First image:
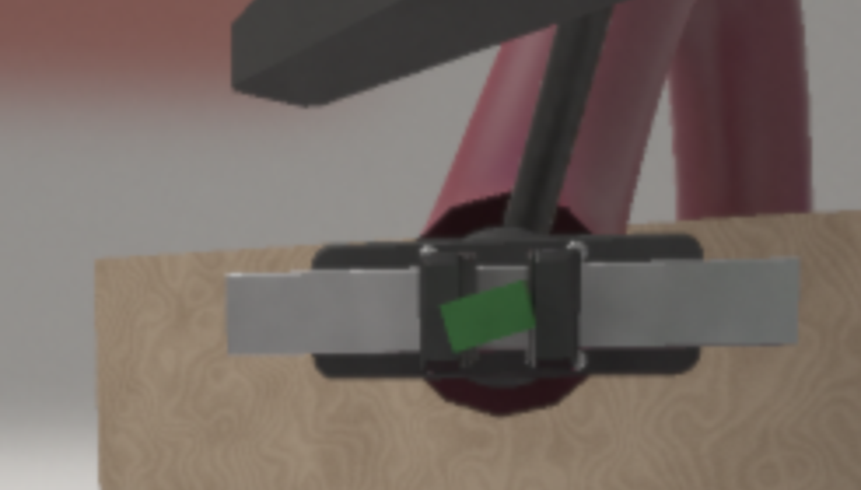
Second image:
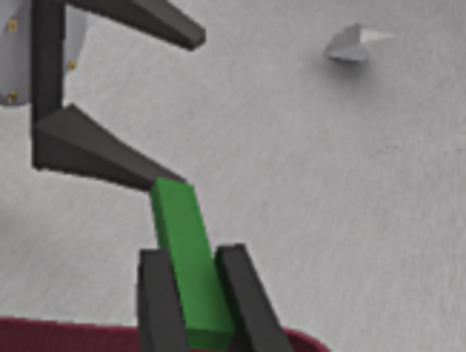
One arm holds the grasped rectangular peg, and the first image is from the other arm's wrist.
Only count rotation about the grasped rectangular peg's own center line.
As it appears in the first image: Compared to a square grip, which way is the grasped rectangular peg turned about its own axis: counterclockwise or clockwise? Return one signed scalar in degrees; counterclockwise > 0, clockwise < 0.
+16
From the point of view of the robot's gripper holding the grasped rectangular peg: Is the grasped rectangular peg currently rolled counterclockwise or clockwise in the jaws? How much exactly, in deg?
Clockwise, 16 degrees
